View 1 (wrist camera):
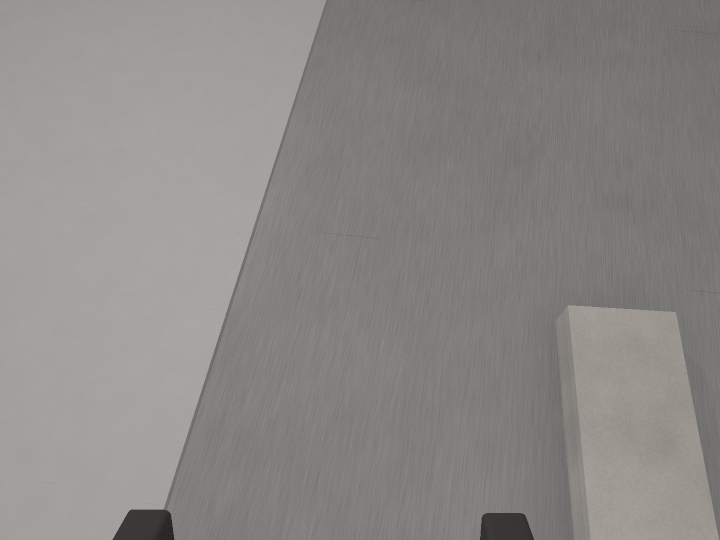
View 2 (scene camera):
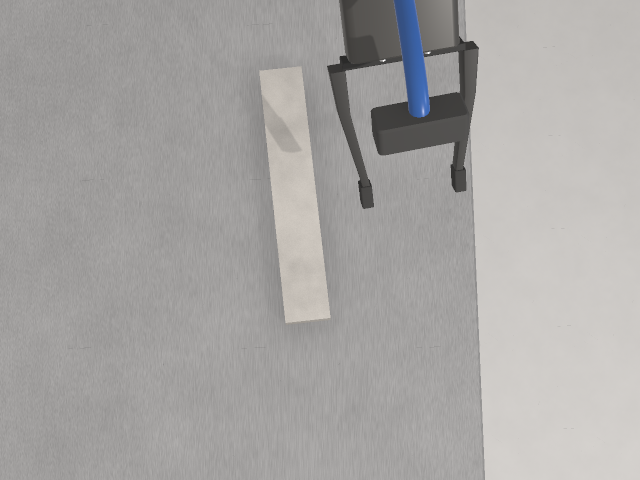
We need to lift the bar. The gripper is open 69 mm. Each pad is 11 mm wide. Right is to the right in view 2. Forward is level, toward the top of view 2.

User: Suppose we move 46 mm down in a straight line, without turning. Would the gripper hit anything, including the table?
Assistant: No
